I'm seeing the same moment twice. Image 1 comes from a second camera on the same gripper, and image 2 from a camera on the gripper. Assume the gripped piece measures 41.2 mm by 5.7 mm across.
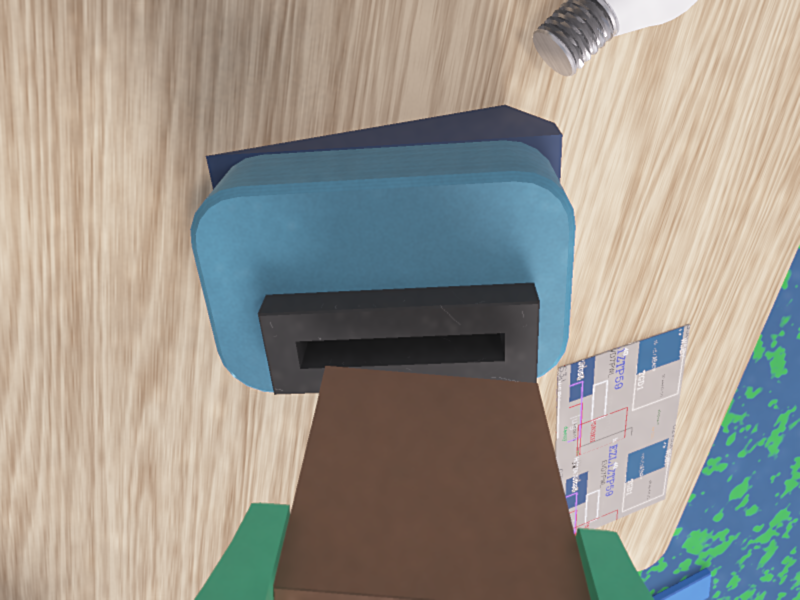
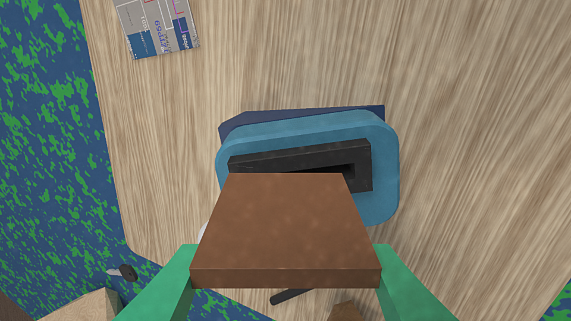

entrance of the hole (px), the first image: (400, 351)
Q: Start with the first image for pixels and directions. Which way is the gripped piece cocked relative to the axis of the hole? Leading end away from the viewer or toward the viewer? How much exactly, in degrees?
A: 0 deg
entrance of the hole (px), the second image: (301, 177)
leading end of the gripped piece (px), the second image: (285, 179)
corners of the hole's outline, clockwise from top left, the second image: (247, 176), (354, 162), (355, 178), (250, 192)
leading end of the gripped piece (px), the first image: (430, 385)
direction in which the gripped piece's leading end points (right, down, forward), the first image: [0.04, -0.48, 0.87]
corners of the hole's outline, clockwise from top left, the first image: (295, 341), (505, 332), (504, 361), (300, 369)
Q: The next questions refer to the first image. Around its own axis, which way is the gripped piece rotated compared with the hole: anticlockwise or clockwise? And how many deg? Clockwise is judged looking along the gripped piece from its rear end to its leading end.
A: clockwise, 8 deg
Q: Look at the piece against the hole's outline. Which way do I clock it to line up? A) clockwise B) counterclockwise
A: B
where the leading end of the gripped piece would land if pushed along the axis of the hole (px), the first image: (430, 364)
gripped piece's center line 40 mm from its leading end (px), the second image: (285, 249)
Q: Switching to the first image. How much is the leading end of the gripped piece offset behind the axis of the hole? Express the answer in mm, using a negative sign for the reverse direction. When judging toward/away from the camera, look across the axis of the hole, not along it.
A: 3.0
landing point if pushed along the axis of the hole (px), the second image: (285, 171)
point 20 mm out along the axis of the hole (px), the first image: (396, 414)
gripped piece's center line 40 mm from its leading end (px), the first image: (431, 553)
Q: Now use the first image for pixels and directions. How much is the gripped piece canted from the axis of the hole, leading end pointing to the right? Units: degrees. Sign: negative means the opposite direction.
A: 0
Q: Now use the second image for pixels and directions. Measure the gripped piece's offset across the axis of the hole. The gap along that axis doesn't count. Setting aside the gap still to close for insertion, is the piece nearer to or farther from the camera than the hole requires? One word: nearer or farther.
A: nearer
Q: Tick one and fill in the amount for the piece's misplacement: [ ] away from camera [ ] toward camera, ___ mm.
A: Toward camera, 3.0 mm
